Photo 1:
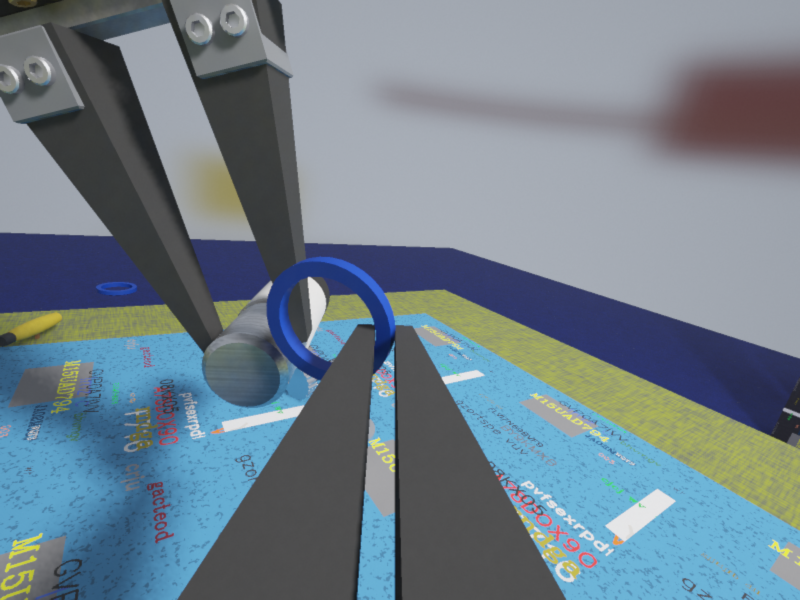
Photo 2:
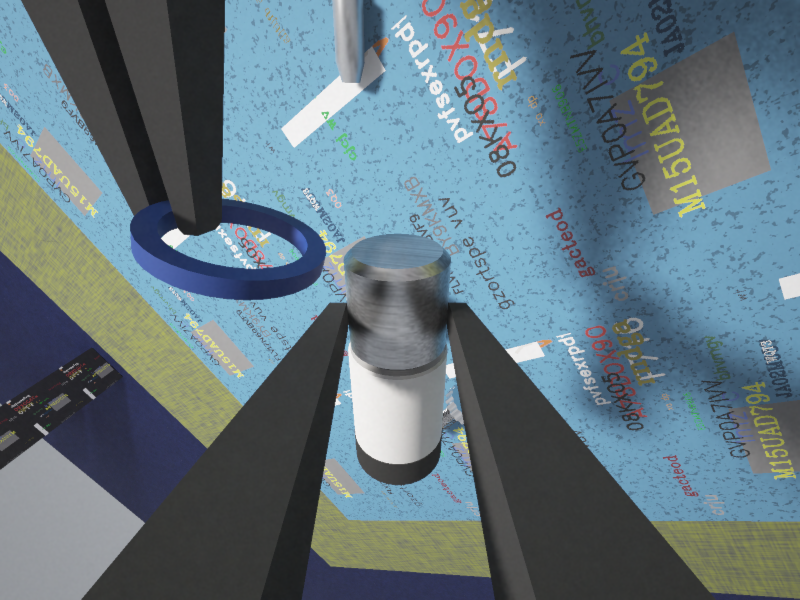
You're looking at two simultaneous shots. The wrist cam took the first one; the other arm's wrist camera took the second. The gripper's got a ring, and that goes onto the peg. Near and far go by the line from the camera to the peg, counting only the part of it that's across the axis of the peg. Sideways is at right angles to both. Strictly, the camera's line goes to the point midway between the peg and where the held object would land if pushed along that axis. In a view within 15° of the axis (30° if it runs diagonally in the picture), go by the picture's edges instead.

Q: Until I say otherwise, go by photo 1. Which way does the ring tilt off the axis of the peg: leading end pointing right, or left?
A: right
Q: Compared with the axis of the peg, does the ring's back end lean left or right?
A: left
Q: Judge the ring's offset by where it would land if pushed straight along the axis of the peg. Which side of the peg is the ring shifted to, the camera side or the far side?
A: The camera side, 32 mm.
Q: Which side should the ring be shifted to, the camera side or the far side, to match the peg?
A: The far side, 32 mm.
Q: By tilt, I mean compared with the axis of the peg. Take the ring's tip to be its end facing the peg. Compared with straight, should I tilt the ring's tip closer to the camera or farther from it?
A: Farther from the camera.
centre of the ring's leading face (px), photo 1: (333, 319)
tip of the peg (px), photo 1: (242, 375)
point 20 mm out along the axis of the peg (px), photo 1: (211, 420)
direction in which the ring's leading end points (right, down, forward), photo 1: [0.29, -0.38, 0.88]
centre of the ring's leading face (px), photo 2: (236, 252)
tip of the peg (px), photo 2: (397, 249)
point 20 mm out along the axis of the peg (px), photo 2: (396, 161)
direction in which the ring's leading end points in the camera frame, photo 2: [-0.29, 0.82, 0.49]
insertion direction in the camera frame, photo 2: [0.00, 0.87, 0.50]
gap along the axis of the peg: 5 mm
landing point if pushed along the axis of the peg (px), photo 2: (241, 276)
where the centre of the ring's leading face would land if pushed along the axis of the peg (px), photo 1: (336, 312)
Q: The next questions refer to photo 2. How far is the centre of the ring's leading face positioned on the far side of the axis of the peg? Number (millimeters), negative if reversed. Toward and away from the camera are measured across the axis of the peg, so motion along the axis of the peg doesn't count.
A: -7
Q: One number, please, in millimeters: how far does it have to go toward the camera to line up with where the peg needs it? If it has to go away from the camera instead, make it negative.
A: -7 mm
